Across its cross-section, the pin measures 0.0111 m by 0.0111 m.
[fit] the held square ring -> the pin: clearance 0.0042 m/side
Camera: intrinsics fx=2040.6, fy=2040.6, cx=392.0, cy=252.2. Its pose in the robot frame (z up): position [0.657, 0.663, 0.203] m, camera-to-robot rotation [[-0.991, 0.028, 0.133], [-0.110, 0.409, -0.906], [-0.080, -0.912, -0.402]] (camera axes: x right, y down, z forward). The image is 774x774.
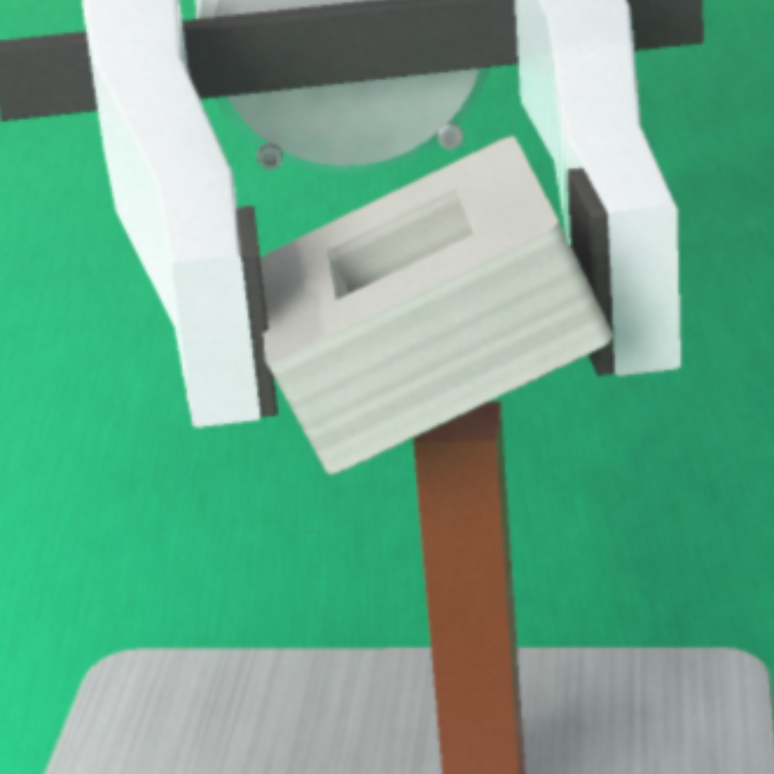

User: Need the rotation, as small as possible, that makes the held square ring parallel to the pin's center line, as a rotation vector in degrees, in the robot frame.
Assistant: [0, -21, 0]
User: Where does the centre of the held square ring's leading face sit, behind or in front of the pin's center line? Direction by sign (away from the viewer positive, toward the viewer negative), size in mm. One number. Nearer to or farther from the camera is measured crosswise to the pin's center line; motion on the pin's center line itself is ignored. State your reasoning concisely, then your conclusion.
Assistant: Lower end at (452, 350), pin at (457, 421)
Gap along the axis ≈ 10.2 mm
Pushed straight on, it lands at (457, 418)
Its miss has a component of 3.2 px away from the viewer
Scale that way ≈ 3.54 px/mm
Offset = 3.2 / 3.54 = 0.9 mm
Answer: +0.9
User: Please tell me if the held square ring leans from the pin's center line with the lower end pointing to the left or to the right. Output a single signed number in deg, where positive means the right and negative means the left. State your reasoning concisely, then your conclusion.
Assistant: Lower end at (452, 350)
10 mm back along its center line: (421, 288)
If it were straight, that would be at (447, 283)
The difference has a component of 27.0 px to the left
At about 7.58 px/mm, that's 27.0 / 7.58 = 3.6 mm
Its rear end leans asin(3.6 / 10) = 21° that way, so its lower end points to the right
Answer: +21
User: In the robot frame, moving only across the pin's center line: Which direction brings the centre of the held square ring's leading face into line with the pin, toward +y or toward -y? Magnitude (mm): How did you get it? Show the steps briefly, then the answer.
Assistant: Move to the right ≈ -0.1 mm, along [-0.99, -0.12, 0.00]
Move away from the viewer ≈ -0.9 mm, along [0.12, -0.99, 0.00]
y: -0.1 × -0.12 + -0.9 × -0.99 = 0.9 mm
Answer: +y, 0.9 mm
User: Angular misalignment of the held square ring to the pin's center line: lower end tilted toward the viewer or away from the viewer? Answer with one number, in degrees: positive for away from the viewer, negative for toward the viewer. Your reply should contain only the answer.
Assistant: -2
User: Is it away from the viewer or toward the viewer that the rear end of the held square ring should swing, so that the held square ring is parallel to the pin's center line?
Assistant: toward
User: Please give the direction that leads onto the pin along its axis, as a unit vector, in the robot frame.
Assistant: [0.00, 0.00, -1.00]
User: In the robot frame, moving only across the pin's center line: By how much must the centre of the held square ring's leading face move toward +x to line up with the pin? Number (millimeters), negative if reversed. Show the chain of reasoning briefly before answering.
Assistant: Move to the right ≈ -0.1 mm, along [-0.99, -0.12, 0.00]
Move away from the viewer ≈ -0.9 mm, along [0.12, -0.99, 0.00]
x: -0.1 × -0.99 + -0.9 × 0.12 = 0.0 mm
Answer: 0.0
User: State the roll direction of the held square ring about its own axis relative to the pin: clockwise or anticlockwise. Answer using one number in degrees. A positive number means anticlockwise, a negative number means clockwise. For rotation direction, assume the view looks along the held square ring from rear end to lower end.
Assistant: +12
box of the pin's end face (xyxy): [413, 401, 500, 442]
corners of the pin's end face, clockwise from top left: (421, 402), (500, 401), (495, 440), (413, 442)
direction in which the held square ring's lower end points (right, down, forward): [0.43, 0.84, 0.33]
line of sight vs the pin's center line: 61°
